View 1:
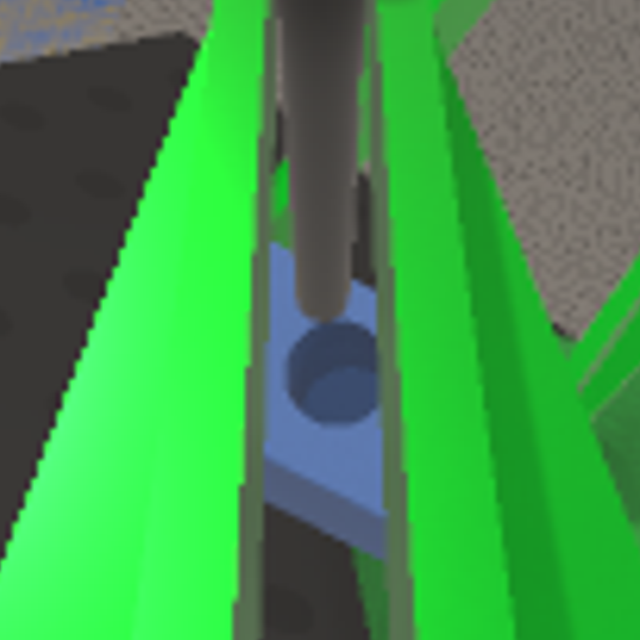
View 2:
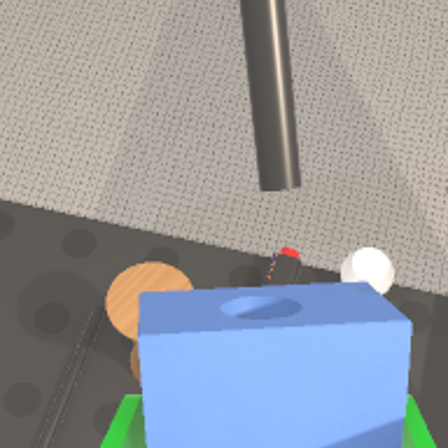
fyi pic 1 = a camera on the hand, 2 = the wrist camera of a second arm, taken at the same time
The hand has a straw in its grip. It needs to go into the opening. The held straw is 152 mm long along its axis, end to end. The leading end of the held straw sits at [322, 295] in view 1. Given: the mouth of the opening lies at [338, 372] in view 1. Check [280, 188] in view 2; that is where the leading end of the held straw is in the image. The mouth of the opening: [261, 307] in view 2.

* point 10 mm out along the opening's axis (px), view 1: [333, 356]
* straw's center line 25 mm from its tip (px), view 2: [265, 32]
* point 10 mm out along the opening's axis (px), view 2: [260, 256]
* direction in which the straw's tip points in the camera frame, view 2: [0.11, 0.92, 0.37]
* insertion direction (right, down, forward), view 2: [0.01, 0.92, 0.38]
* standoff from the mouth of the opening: 23.0 mm
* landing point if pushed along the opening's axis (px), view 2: [281, 313]
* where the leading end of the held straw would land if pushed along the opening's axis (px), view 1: [333, 336]
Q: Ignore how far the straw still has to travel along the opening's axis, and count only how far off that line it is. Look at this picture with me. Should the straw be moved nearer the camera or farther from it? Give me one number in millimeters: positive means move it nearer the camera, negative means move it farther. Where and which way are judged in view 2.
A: -4.0 mm
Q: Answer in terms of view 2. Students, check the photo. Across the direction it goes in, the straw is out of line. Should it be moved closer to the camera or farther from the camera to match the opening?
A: Farther
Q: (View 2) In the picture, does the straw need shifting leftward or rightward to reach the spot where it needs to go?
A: It needs shifting leftward.
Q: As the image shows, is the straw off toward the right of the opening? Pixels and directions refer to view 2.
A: Yes
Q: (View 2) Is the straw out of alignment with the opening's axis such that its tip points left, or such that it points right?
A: right
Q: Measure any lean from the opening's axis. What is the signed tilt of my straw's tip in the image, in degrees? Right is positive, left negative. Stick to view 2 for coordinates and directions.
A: 6°
